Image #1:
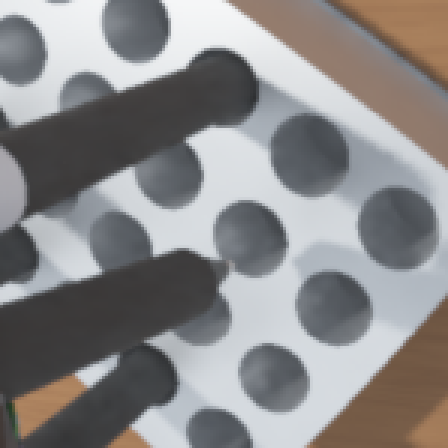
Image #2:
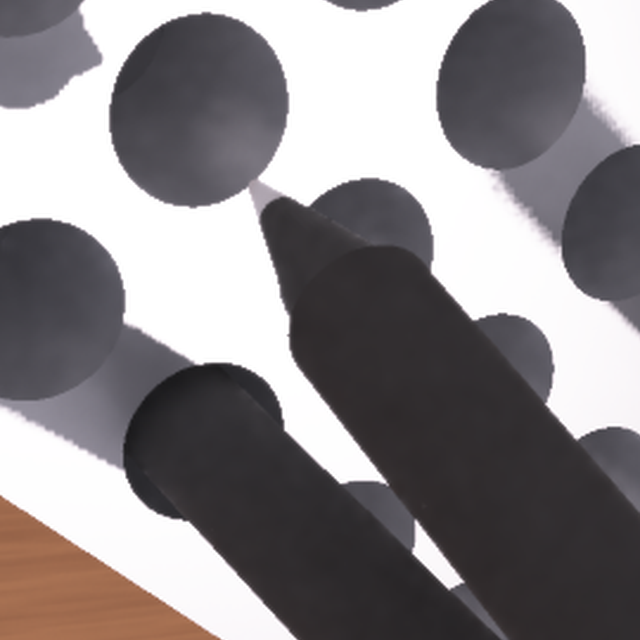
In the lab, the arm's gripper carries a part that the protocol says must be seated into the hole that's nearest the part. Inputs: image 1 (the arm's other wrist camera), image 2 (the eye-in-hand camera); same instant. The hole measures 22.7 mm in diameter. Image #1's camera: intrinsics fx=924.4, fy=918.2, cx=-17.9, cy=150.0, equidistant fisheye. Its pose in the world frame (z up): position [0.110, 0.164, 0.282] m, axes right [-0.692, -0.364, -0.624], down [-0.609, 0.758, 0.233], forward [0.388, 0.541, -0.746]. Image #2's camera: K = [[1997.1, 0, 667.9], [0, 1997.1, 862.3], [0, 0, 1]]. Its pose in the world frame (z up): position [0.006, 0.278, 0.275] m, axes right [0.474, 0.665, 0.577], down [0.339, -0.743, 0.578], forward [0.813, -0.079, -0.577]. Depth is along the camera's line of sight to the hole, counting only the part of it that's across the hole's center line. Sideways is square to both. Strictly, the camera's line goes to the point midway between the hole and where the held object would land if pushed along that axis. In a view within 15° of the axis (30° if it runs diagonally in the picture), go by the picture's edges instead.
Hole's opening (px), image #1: [249, 239]
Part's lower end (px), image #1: [231, 265]
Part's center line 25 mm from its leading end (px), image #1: [185, 283]
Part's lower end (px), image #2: [254, 186]
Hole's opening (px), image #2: [201, 112]
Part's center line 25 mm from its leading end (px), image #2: [362, 317]
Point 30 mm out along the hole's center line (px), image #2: [324, 213]
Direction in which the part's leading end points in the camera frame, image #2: [-0.54, -0.70, 0.47]
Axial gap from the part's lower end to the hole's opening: 22 mm
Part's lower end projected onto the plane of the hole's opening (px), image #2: [169, 114]
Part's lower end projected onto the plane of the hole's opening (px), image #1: [262, 239]

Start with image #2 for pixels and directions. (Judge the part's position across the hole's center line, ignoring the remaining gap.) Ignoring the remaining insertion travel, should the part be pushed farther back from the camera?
Yes.

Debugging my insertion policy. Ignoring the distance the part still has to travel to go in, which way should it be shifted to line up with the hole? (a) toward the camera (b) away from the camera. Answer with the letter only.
b

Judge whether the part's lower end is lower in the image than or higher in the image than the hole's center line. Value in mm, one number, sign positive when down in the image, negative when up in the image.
2

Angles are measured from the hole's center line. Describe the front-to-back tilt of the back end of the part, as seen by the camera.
Leaning away from the camera

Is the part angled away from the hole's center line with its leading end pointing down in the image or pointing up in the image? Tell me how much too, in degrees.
8° up

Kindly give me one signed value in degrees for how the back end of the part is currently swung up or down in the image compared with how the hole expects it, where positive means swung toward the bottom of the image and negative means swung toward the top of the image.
+8°

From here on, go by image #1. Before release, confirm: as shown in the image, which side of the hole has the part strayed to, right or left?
Right

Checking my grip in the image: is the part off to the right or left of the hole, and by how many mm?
Right, 4 mm

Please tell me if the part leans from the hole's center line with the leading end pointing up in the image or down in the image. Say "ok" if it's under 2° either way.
Down
